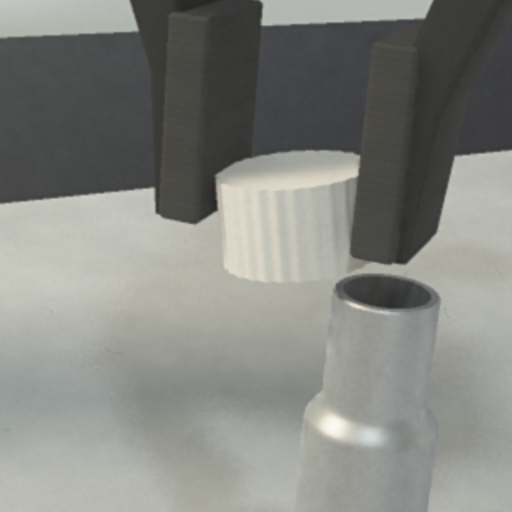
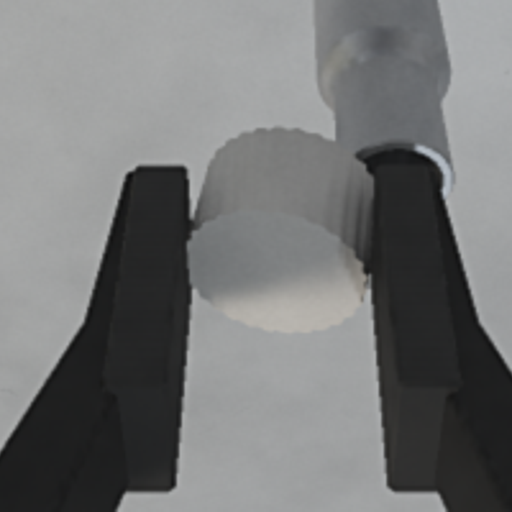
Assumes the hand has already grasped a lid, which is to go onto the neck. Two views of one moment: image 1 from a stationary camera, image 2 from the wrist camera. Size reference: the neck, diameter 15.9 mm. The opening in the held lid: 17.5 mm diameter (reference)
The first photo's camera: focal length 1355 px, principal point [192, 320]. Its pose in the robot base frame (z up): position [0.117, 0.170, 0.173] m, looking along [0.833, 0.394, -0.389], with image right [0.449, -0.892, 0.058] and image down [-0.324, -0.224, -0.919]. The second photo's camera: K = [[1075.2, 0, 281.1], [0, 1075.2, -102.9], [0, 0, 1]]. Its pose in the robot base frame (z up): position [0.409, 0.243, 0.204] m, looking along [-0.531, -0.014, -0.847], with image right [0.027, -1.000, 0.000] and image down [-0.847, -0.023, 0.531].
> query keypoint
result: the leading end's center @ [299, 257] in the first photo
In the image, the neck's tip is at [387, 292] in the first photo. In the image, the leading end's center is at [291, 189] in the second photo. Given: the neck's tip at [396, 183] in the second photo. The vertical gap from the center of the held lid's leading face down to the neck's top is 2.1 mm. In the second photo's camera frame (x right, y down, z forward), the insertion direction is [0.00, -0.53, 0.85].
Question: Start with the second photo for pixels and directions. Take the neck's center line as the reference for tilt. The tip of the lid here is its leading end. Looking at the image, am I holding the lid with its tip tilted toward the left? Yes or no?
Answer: No

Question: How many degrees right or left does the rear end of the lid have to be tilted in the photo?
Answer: 10° right.

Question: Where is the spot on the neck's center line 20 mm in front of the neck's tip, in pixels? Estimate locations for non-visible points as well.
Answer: [411, 308]

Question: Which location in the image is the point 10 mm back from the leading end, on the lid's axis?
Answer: [278, 249]

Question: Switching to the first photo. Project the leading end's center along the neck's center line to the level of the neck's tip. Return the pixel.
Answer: [298, 270]

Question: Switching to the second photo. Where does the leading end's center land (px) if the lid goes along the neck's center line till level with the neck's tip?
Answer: [291, 177]

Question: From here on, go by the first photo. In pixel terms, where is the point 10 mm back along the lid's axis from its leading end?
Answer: [294, 193]

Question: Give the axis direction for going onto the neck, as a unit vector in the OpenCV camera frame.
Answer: [-0.06, 0.92, 0.39]

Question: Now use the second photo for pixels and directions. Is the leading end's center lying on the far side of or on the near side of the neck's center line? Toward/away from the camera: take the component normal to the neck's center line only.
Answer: Near side

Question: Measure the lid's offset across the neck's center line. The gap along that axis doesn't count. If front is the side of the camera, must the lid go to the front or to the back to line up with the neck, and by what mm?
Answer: To the back, 2.1 mm.

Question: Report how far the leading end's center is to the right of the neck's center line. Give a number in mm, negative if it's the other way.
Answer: -14.3

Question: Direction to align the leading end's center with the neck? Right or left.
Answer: Right

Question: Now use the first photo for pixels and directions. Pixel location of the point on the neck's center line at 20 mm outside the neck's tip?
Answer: [403, 161]

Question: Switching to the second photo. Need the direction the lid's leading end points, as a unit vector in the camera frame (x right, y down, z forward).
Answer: [0.17, -0.54, 0.83]

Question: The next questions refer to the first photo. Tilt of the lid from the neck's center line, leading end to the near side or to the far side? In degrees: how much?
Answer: 2° to the near side

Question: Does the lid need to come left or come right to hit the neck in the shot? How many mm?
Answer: Right, 13.5 mm

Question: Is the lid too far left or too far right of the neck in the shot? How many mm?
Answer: Left, 13.5 mm

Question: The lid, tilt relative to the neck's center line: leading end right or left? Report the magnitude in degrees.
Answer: 9° right

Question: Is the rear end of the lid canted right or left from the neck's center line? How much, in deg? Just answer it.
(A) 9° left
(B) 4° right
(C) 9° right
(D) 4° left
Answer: A
